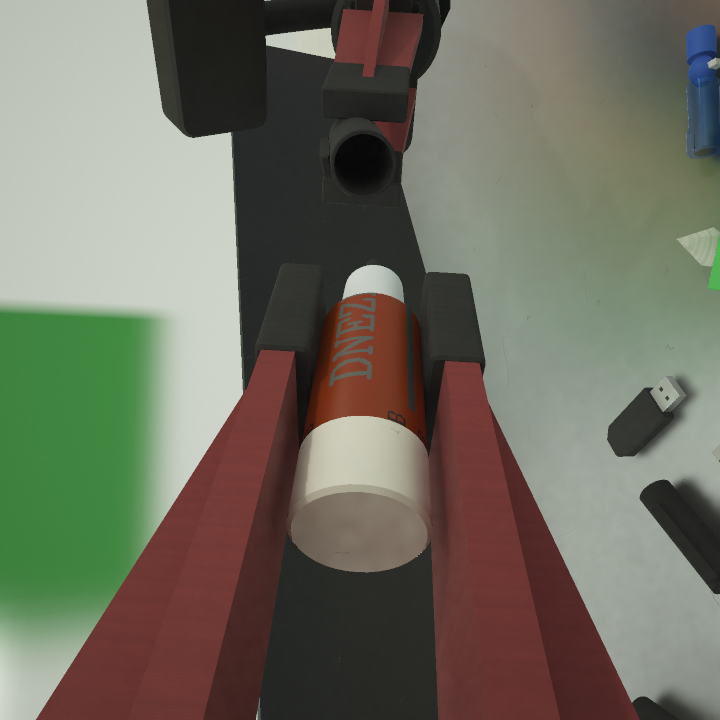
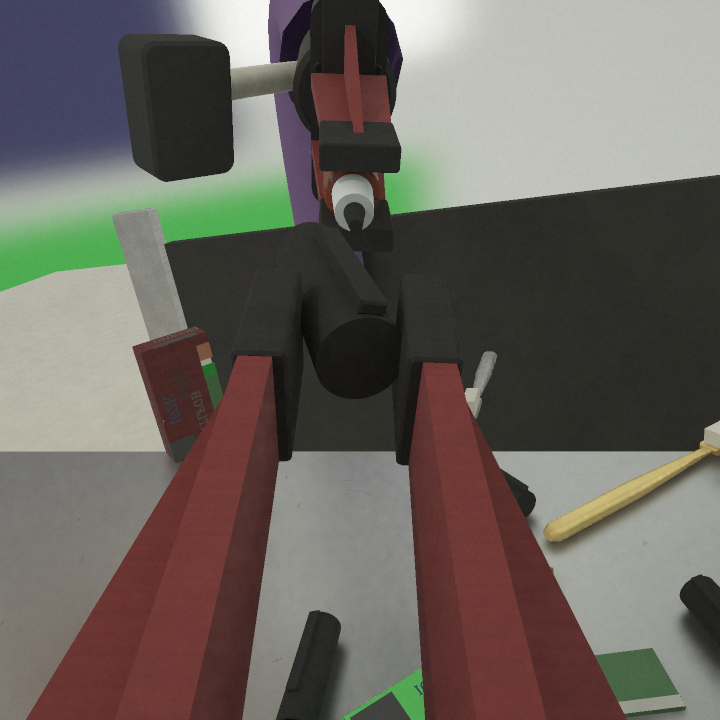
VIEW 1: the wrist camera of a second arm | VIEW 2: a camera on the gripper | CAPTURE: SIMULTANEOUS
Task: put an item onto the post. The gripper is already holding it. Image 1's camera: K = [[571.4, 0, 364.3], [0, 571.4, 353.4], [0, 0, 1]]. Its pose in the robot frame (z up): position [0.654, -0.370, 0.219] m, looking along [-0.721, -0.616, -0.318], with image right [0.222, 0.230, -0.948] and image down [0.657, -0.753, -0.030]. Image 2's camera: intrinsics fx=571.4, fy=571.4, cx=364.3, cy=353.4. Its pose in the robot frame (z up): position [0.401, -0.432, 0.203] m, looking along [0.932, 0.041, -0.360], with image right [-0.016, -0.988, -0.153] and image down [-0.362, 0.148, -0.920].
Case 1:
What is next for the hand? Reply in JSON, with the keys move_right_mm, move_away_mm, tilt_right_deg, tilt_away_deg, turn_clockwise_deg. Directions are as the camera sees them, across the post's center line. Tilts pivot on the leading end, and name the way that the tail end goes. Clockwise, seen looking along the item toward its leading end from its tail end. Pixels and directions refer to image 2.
{"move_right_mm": 11.7, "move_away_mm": 4.6, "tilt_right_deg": -12, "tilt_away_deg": 5, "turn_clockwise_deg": 0}
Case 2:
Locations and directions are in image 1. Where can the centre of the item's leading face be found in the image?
(363, 165)
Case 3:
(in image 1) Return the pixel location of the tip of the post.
(375, 266)
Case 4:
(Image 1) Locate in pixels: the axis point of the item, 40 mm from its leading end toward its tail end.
(355, 142)
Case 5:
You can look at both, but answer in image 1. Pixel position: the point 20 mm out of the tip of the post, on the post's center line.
(378, 223)
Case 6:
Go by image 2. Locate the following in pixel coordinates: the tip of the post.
(355, 226)
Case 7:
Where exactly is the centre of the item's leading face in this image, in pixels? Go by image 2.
(309, 253)
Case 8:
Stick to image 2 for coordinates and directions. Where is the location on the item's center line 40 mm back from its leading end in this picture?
(351, 338)
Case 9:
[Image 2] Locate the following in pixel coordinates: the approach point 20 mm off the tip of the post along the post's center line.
(359, 261)
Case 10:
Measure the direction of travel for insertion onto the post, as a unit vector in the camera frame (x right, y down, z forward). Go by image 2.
[-0.06, -0.60, 0.80]
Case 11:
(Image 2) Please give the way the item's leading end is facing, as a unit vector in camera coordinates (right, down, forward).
[-0.26, -0.51, 0.82]
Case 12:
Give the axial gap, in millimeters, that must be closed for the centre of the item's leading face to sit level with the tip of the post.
24.6 mm
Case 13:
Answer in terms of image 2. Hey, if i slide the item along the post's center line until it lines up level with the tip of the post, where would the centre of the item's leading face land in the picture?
(311, 211)
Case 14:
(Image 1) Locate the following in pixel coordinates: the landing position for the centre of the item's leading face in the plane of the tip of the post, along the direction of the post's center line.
(357, 211)
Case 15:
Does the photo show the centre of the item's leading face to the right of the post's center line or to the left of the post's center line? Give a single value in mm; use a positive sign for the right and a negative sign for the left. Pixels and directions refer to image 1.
-4.5
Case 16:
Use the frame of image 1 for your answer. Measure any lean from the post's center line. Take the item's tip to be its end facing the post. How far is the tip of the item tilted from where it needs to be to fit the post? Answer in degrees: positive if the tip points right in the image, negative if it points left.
+5°
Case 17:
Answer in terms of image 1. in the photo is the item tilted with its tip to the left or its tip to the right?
right
